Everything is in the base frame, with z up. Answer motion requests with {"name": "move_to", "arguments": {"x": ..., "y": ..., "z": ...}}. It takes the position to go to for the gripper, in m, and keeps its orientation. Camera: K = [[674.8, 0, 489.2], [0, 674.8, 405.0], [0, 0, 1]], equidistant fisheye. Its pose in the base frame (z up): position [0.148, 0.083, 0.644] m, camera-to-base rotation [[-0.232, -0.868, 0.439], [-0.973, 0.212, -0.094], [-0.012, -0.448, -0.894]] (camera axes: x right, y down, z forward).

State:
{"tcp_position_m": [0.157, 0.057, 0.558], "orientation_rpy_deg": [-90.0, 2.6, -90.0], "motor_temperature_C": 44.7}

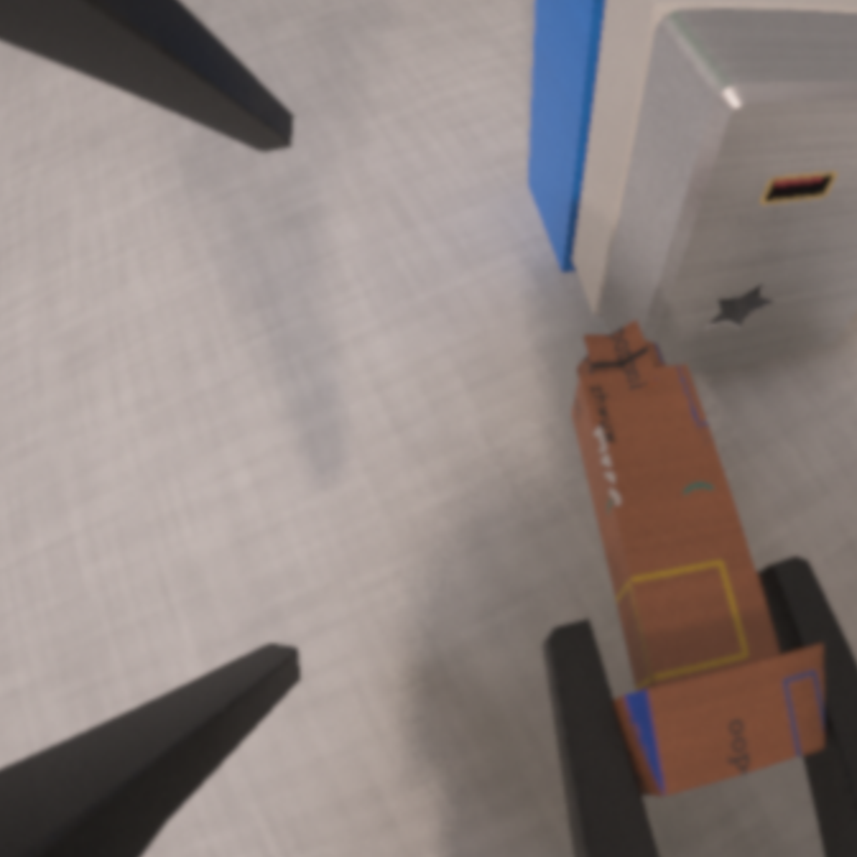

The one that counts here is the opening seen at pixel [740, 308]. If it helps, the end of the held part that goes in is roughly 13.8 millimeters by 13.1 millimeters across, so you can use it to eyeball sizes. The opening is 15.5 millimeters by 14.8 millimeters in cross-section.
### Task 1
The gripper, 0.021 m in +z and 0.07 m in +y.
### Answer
{"name": "move_to", "arguments": {"x": 0.157, "y": 0.127, "z": 0.579}}
